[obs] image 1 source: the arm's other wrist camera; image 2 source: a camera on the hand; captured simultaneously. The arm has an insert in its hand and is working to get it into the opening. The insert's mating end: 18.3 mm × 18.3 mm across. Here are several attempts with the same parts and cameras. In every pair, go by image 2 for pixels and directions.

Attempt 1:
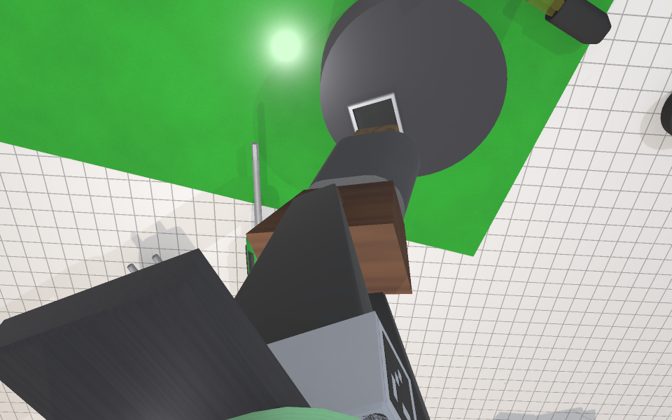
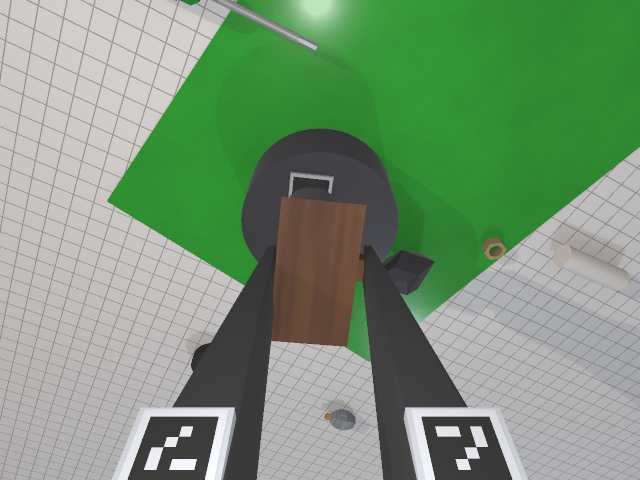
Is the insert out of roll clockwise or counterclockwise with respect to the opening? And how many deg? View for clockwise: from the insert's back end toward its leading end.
0°
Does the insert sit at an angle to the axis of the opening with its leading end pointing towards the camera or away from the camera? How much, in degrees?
away, 18°
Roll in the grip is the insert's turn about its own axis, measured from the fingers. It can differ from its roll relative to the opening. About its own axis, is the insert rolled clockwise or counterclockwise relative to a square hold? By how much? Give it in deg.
clockwise, 6°
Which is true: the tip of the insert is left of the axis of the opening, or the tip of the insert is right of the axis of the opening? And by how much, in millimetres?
0 mm
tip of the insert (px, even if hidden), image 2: [309, 221]

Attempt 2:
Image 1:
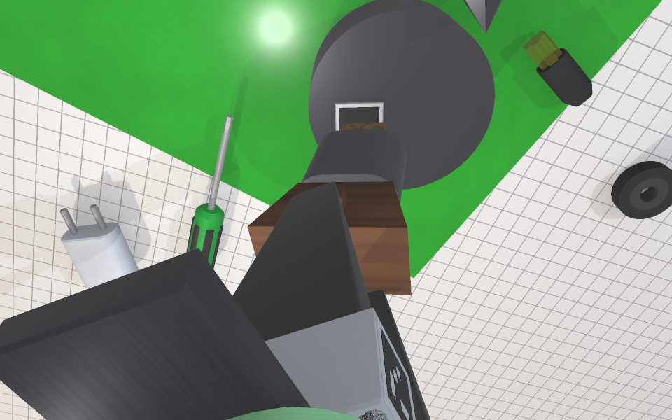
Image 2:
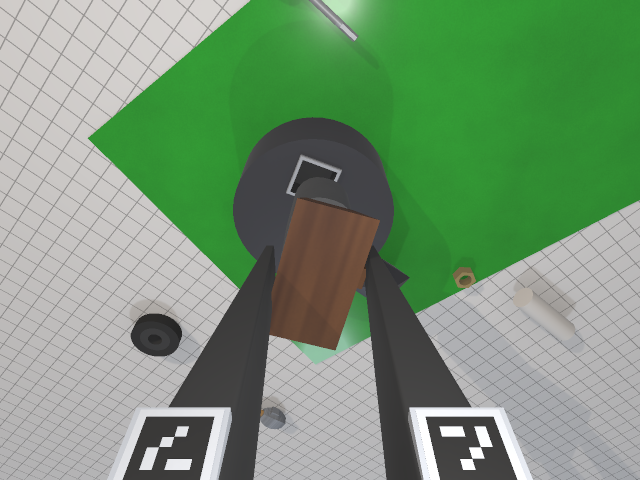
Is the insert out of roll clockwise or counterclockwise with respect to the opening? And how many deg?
counterclockwise, 6°
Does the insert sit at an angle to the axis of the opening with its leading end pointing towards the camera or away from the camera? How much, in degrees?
away, 11°
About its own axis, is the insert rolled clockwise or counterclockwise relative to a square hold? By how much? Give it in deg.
clockwise, 16°
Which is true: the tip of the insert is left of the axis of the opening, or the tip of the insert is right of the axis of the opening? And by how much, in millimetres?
right, 2 mm
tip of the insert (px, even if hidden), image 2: [316, 208]
